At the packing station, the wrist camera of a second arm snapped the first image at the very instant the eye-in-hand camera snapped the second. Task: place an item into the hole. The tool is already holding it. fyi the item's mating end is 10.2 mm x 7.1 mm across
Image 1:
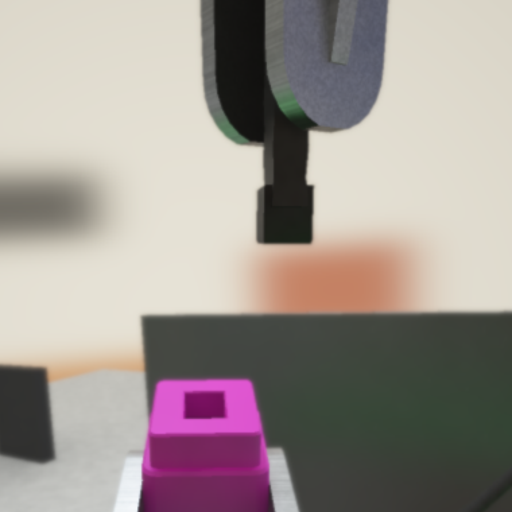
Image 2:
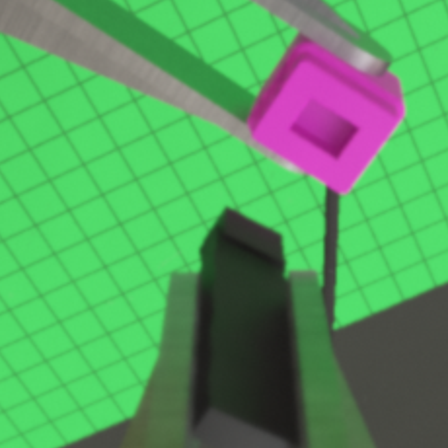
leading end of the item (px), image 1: (282, 243)
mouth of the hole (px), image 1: (204, 404)
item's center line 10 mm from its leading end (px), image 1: (283, 175)
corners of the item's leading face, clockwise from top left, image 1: (257, 243), (299, 243), (311, 244), (264, 244)
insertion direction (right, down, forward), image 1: [0.01, 0.94, 0.34]
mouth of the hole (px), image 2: (323, 129)
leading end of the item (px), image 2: (242, 235)
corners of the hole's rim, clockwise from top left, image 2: (310, 97), (358, 128), (336, 159), (288, 129)
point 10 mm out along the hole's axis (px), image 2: (321, 148)
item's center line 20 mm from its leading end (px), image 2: (244, 316)
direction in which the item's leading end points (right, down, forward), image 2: [0.00, -0.41, 0.91]
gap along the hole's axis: 29.6 mm
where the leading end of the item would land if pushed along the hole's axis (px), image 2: (263, 164)
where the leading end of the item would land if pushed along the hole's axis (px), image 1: (276, 417)
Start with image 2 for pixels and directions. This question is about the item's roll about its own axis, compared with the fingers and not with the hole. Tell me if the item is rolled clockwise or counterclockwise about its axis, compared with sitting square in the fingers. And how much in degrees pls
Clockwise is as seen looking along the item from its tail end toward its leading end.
31.4 degrees clockwise
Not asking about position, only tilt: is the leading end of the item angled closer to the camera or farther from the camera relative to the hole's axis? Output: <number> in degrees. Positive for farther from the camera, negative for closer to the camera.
-3.9
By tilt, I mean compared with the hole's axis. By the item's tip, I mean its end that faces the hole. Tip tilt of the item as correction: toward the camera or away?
As correction, the tip should be tilted 3.9° away from the camera.
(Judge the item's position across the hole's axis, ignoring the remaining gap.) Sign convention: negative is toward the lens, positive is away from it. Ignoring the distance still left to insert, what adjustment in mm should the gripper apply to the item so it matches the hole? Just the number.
-9.4
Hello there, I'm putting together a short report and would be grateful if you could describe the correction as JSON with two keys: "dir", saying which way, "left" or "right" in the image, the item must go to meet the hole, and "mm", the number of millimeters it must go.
{"dir": "right", "mm": 9.6}
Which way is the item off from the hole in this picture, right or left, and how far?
Left, 9.6 mm
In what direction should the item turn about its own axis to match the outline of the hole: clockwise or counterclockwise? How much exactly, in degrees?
0.6 degrees clockwise
